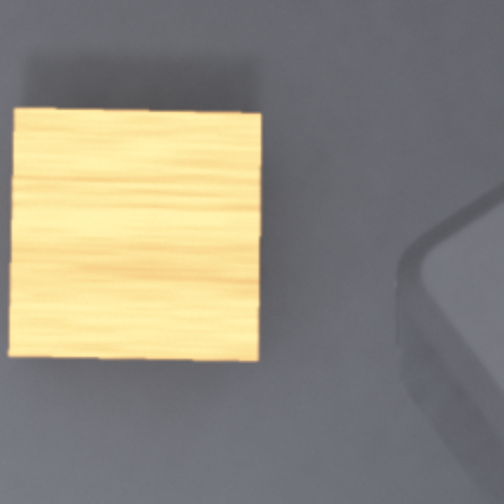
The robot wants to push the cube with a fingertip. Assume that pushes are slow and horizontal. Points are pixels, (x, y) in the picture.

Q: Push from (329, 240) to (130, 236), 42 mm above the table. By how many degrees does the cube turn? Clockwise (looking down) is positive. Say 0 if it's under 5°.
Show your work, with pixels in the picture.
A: In the picture, it goes mostly left.
The center of mass is at (130, 240).
The push's line passes through the center of mass.
Pushing left, through the center of mass, slides it with almost no turn.
Answer: 0
